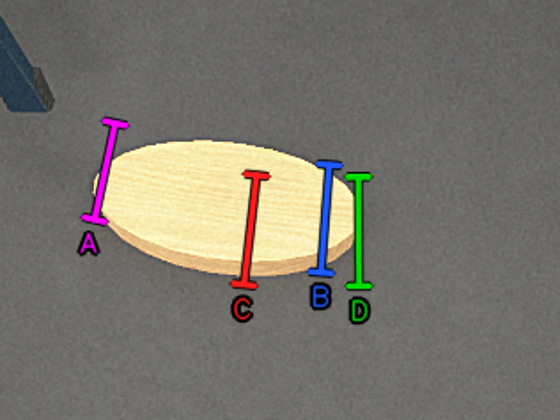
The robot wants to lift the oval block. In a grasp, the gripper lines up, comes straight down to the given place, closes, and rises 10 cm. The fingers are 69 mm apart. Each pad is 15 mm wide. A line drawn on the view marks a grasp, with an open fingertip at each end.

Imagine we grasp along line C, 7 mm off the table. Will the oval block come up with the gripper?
No.
